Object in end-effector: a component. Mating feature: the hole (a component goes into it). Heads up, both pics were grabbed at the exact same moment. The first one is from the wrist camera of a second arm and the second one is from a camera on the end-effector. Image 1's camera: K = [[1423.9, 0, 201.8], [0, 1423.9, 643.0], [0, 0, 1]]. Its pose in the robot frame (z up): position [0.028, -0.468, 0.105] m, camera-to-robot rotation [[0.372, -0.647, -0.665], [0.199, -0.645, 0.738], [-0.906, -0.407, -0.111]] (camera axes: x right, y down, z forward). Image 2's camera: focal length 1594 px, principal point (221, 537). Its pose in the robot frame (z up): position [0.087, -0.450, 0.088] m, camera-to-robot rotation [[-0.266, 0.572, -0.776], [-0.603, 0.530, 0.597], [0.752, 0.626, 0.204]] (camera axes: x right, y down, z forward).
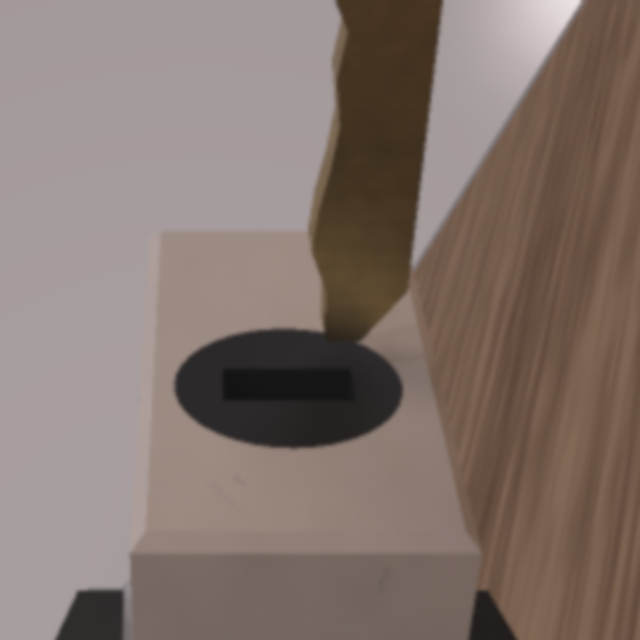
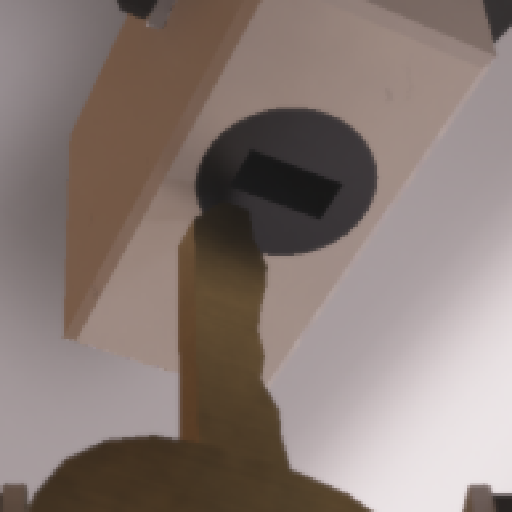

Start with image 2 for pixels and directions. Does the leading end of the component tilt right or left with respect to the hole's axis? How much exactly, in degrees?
1° right

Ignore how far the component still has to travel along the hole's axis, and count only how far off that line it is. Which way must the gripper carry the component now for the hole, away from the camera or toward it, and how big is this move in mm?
Toward the camera, 1.2 mm.

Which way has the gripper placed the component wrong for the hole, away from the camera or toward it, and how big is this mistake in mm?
Away from the camera, 1.2 mm.
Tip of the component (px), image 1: (340, 329)
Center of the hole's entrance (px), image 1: (288, 385)
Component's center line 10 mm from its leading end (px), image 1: (356, 152)
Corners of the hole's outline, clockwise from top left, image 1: (222, 369), (350, 369), (355, 401), (223, 401)
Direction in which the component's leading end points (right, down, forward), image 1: [-0.02, 0.75, 0.66]
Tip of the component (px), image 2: (228, 220)
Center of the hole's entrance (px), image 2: (286, 184)
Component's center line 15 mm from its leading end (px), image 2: (234, 373)
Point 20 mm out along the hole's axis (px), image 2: (308, 393)
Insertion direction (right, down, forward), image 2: [-0.04, -0.77, 0.64]
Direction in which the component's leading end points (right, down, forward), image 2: [-0.02, -0.76, 0.65]
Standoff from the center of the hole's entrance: 1.7 mm
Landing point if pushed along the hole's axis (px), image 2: (227, 204)
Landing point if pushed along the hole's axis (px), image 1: (338, 356)

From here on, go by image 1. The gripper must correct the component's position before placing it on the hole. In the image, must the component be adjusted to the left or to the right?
To the left

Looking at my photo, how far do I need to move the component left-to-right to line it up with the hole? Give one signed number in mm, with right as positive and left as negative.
-2.7 mm
